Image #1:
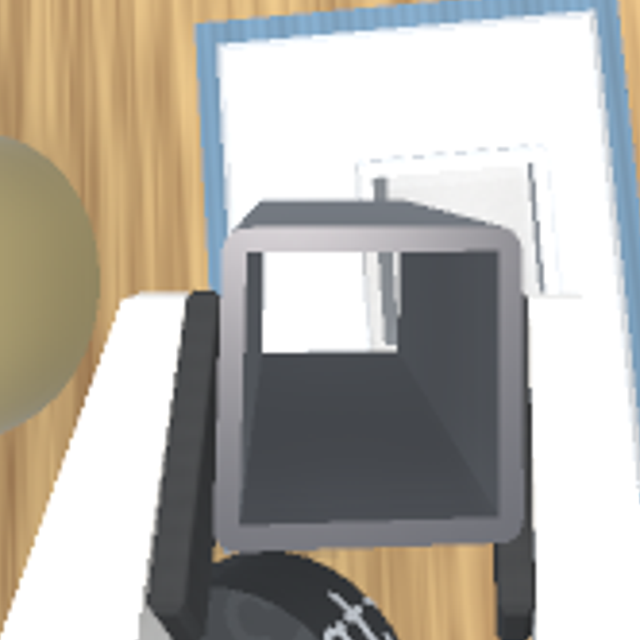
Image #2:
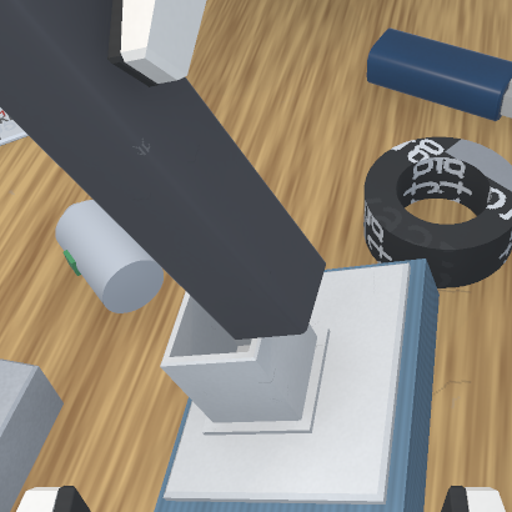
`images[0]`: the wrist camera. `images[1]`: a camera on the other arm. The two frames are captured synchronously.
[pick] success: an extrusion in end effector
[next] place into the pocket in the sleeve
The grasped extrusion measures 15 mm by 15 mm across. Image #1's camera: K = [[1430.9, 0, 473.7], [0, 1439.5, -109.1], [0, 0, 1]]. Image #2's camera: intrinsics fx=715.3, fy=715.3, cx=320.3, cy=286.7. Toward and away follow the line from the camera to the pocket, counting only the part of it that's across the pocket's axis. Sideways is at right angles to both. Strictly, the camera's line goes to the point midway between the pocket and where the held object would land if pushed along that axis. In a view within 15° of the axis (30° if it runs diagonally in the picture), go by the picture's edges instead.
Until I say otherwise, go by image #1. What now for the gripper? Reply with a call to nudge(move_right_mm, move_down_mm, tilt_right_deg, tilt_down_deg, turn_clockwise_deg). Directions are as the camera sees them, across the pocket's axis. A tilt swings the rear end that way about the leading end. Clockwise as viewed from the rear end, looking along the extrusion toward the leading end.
nudge(12.0, -2.4, -8, 1, -5)
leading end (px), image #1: (331, 281)
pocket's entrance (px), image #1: (459, 253)
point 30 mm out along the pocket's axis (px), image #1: (452, 284)
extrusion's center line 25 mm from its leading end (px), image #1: (341, 306)
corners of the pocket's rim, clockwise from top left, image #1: (372, 177), (533, 162), (549, 330), (385, 346)
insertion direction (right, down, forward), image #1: [0.01, 0.17, 0.99]
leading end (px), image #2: (279, 300)
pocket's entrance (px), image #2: (218, 317)
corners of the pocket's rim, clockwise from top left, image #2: (192, 286), (267, 278), (248, 351), (169, 357)
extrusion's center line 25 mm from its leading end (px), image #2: (193, 202)
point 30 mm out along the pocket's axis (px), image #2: (128, 198)
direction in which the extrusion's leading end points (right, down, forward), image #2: [0.47, 0.59, 0.66]
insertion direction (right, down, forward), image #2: [0.34, 0.61, 0.71]
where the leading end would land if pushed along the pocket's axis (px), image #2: (283, 305)
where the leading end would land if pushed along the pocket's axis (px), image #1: (333, 279)
